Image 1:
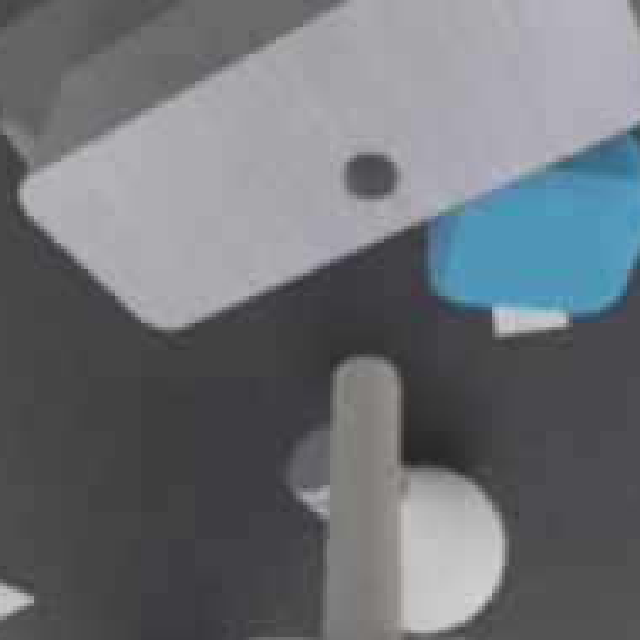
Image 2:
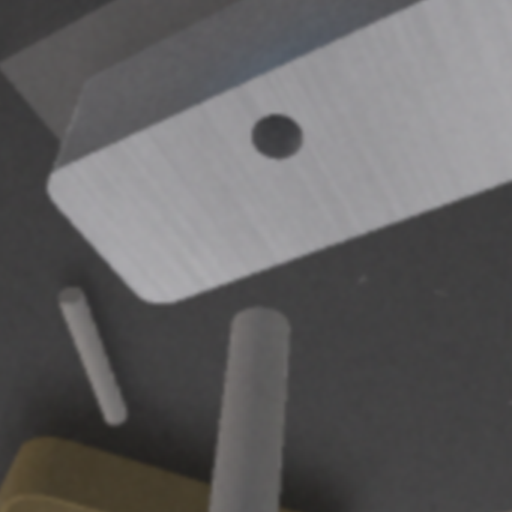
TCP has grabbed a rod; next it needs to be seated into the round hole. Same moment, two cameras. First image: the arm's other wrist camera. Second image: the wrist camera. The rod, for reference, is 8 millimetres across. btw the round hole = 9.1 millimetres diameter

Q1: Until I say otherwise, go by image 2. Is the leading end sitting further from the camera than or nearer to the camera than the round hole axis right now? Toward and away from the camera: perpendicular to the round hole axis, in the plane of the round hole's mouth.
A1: Further
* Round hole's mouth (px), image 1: (370, 177)
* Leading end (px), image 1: (366, 379)
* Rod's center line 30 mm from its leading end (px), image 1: (363, 587)
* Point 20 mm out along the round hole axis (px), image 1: (369, 263)
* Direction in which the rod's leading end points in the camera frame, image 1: [-0.03, -0.75, 0.66]
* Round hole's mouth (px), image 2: (277, 137)
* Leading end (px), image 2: (261, 326)
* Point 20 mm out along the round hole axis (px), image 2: (269, 213)
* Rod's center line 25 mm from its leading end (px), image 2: (246, 483)
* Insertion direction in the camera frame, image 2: [0.06, -0.77, 0.64]
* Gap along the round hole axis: 43.1 mm
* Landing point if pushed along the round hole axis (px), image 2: (278, 142)
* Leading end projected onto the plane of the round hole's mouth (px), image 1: (368, 171)
